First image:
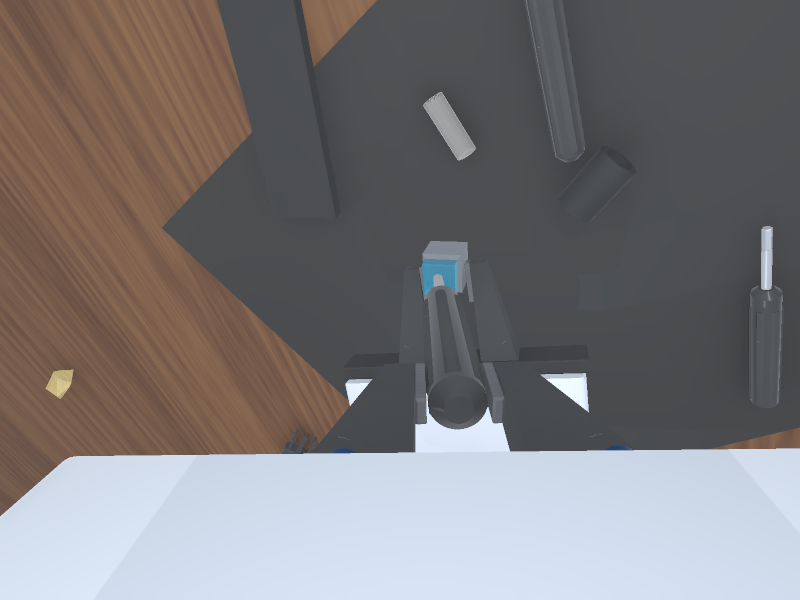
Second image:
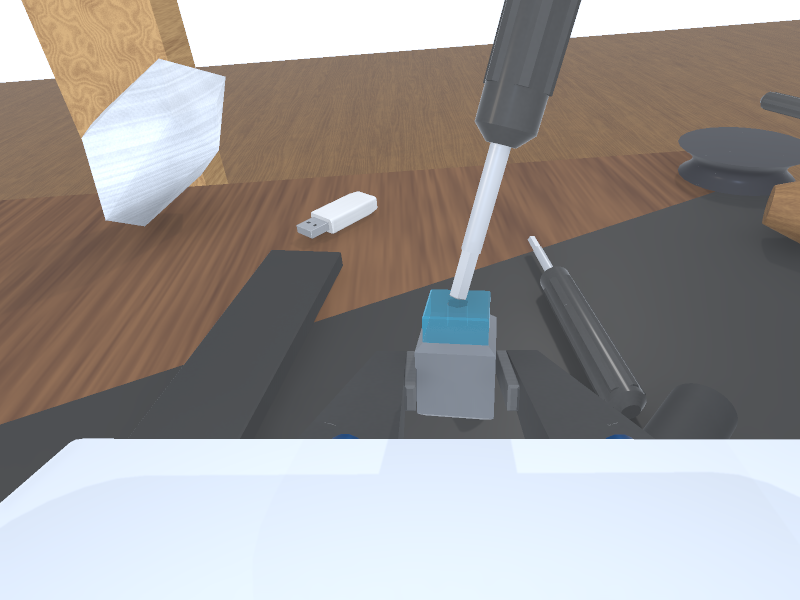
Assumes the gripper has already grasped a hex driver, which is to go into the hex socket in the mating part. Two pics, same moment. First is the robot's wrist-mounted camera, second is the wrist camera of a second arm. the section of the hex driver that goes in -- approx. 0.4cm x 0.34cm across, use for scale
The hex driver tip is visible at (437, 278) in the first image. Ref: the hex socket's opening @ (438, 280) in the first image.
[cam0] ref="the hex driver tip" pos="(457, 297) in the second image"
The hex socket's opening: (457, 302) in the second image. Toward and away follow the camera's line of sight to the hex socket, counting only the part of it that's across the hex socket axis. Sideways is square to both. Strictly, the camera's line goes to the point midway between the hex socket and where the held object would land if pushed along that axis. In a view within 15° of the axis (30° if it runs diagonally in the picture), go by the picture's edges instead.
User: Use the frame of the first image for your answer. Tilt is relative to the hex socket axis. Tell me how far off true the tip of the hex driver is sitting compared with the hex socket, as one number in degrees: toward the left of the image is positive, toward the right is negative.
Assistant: 8°
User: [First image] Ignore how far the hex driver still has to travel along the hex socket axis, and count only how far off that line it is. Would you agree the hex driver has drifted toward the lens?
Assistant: Yes
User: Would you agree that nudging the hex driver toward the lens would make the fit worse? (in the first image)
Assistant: Yes
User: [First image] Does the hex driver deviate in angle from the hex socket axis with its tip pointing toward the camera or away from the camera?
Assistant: away
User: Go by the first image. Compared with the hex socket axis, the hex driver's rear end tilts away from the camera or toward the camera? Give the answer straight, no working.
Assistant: toward
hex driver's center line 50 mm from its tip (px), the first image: (444, 318)
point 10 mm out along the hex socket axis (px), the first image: (433, 291)
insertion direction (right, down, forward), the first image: [0.27, -0.44, 0.85]
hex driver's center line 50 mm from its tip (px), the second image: (531, 37)
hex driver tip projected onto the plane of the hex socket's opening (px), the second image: (457, 299)
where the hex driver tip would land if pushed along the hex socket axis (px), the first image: (438, 277)
